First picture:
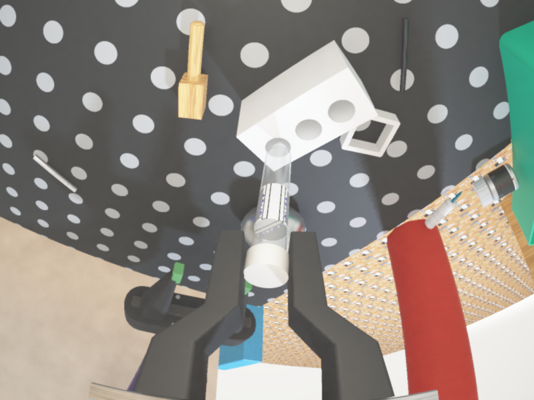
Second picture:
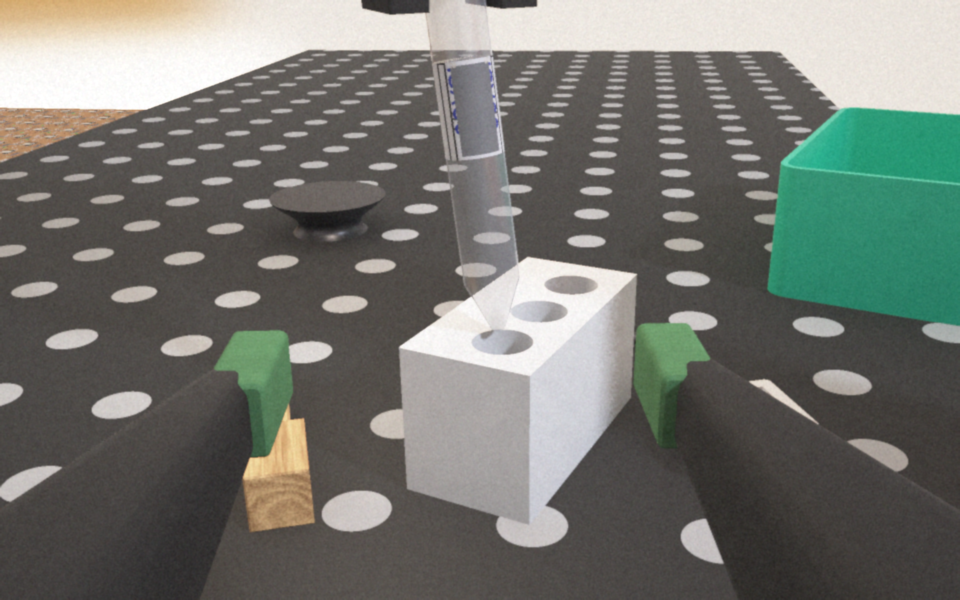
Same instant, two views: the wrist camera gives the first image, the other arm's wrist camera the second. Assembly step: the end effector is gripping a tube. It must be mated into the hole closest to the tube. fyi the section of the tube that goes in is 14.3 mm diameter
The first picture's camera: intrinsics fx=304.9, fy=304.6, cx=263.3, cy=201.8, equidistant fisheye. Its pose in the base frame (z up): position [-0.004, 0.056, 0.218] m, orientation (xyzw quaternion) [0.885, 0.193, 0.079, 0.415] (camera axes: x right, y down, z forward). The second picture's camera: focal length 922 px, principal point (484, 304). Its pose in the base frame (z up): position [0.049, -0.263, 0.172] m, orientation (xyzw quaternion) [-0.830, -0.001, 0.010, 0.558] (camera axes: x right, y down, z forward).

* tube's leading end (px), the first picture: (279, 144)
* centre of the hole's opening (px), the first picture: (278, 147)
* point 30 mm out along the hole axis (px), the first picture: (278, 183)
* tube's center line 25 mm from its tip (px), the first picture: (277, 169)
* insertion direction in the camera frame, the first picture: [0.02, -0.77, 0.64]
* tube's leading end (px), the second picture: (498, 328)
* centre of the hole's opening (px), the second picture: (502, 341)
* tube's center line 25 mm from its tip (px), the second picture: (485, 234)
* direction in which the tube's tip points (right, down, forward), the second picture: [0.13, 0.94, 0.31]
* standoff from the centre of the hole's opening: 1.8 mm
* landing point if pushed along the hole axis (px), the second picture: (498, 334)
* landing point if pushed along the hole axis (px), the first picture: (279, 142)
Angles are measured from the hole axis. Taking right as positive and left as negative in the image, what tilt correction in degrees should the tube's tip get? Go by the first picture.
-4°
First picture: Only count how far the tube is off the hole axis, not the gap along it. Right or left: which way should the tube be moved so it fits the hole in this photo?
left
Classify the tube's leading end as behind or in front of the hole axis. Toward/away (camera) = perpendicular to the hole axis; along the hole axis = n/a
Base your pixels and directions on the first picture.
in front
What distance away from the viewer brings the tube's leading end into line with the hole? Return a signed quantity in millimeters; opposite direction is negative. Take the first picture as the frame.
+4.4
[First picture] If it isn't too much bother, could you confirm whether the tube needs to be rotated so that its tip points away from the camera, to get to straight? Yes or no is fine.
No
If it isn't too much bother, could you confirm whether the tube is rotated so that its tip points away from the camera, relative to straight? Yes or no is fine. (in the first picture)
Yes
